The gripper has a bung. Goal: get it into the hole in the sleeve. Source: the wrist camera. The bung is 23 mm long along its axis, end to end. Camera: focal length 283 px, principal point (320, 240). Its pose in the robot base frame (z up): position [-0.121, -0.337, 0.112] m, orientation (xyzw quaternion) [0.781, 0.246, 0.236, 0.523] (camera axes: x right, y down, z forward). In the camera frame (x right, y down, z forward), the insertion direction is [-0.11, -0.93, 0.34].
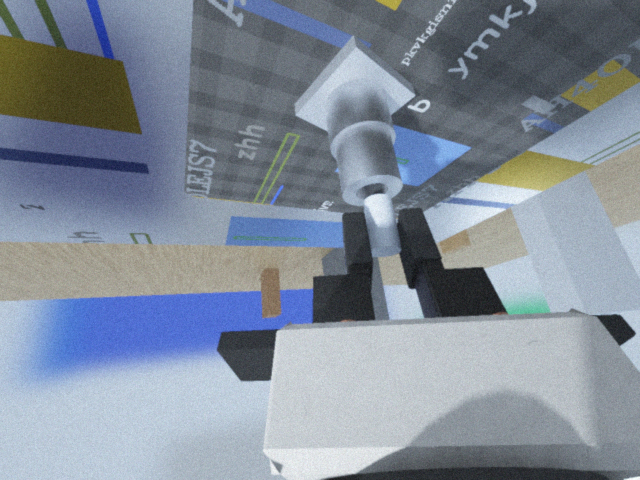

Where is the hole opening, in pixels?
(372, 191)
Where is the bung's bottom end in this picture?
(377, 200)
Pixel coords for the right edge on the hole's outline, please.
(388, 188)
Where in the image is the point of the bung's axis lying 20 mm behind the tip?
(382, 244)
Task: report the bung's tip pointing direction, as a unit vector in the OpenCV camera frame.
[-0.04, -0.93, 0.36]
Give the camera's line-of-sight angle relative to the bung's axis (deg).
62.1 deg
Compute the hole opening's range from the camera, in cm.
12.4 cm
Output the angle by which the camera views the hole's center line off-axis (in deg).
62.3 deg
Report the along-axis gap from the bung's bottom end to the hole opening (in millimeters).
2.9 mm
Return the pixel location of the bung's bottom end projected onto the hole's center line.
(373, 197)
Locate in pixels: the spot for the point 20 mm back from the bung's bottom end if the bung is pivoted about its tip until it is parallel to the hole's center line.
(386, 244)
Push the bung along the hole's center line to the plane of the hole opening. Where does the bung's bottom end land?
(376, 194)
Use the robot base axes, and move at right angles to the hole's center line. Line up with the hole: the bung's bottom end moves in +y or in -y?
+y
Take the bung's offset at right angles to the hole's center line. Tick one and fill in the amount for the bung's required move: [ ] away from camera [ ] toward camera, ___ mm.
Toward camera, 3.5 mm
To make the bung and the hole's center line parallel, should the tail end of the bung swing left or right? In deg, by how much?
Right, 3.9 deg
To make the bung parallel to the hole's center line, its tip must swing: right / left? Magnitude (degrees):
Left, 3.9 deg
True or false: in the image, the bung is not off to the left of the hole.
True
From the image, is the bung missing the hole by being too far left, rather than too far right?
No
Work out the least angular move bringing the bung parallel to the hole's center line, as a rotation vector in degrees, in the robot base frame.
[-2, 4, 0]
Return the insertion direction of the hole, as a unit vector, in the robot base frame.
[0.00, 0.00, -1.00]
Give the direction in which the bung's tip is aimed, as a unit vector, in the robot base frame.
[0.07, 0.03, -1.00]
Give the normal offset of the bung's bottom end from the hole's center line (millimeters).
3.7 mm
